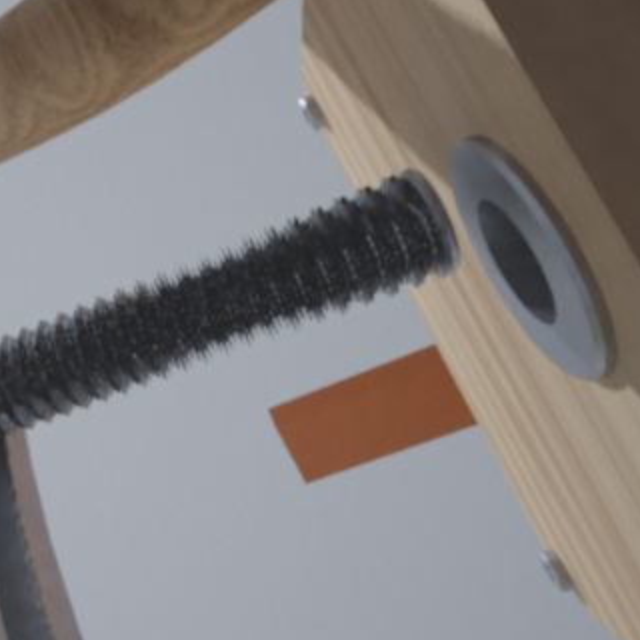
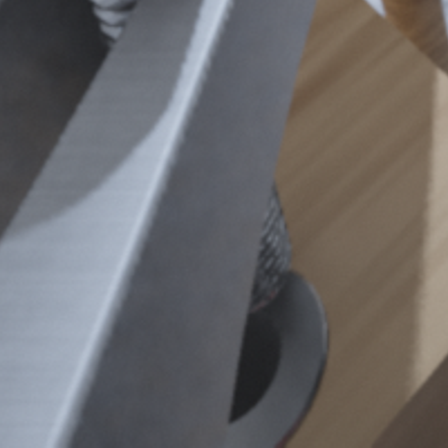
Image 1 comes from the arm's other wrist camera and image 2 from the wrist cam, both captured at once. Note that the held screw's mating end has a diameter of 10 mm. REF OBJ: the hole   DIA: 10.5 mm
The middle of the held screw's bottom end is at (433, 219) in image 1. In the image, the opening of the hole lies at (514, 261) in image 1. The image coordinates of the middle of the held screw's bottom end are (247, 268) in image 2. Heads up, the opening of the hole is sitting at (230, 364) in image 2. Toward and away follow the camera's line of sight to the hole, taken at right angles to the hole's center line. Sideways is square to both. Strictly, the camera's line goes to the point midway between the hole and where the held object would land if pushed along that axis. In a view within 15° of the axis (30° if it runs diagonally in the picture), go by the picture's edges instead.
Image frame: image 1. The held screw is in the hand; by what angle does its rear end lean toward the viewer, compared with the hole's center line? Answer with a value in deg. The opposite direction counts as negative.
2

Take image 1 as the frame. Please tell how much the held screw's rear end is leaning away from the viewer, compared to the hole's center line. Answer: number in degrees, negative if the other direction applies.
-2

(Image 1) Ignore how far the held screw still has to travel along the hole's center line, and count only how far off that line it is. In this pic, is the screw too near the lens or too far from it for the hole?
Too far

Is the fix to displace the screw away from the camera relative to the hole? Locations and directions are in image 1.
No

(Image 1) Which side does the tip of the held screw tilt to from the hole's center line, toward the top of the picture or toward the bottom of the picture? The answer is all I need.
Down

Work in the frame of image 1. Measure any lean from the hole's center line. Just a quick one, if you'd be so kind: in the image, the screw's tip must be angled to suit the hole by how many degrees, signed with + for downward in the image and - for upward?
-3°

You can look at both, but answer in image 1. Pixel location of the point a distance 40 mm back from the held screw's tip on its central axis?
(4, 387)

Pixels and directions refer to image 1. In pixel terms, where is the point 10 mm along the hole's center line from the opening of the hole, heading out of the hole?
(374, 319)

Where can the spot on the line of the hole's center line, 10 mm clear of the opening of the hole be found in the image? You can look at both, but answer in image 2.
(206, 324)

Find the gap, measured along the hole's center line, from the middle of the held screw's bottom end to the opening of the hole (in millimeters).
2.1 mm

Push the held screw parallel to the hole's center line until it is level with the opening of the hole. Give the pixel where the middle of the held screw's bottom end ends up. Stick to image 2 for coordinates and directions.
(251, 277)

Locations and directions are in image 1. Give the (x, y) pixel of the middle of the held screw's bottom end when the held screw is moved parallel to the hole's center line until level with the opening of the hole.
(461, 206)

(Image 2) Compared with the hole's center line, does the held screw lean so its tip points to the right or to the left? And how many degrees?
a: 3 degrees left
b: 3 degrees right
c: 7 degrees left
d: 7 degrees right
a

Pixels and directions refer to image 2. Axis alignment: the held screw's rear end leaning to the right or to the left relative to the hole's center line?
Right

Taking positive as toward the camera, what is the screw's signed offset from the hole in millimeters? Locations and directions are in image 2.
-6.2 mm

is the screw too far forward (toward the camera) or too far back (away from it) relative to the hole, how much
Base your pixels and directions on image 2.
too far back, 6.2 mm
